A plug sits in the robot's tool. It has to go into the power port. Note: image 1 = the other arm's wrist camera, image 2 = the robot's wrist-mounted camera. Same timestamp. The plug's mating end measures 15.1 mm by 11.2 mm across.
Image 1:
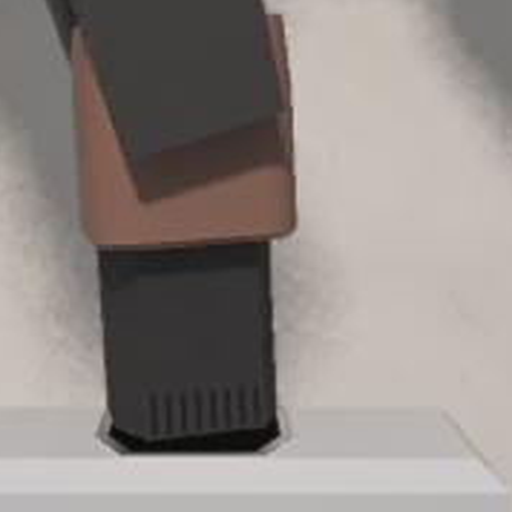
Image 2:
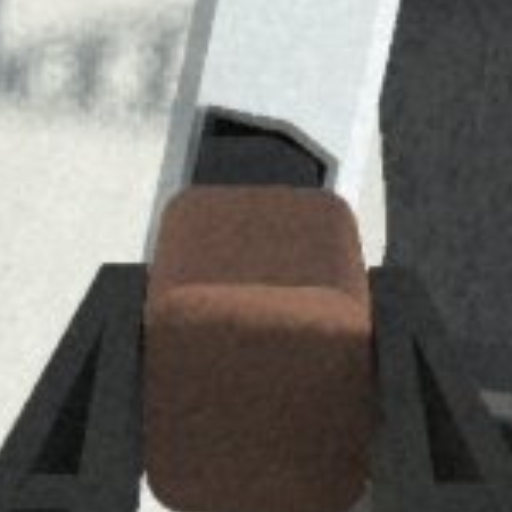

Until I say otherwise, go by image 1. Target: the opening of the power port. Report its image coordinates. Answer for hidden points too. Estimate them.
(194, 431)

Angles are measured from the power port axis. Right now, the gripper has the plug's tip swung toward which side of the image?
Right

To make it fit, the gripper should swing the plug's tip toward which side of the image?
Left

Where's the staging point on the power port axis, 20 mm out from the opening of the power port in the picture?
(194, 215)

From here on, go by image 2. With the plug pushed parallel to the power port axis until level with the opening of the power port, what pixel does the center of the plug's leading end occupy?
(258, 206)

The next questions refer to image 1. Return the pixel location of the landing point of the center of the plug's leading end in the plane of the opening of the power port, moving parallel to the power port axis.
(195, 431)

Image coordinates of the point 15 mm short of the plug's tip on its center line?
(186, 256)

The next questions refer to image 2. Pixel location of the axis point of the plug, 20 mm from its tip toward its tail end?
(257, 302)

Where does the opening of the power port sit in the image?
(258, 206)

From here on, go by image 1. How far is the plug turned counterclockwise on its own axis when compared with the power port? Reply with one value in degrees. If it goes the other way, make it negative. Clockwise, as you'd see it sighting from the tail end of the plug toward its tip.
11

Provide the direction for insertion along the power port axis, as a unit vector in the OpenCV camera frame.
[0.00, 0.99, 0.11]

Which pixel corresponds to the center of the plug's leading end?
(195, 417)

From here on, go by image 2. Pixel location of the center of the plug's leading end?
(258, 210)

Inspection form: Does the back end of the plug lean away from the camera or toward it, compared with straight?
The back end leans 3° away from the camera.

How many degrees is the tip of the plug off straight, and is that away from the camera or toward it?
3°, toward the camera
